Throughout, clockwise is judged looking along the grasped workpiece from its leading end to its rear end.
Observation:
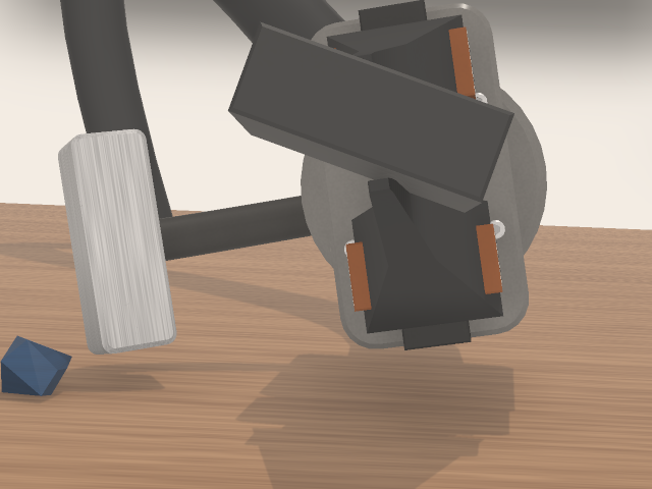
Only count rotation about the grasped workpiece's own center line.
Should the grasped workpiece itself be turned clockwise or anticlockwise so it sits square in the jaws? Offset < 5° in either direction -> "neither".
anticlockwise
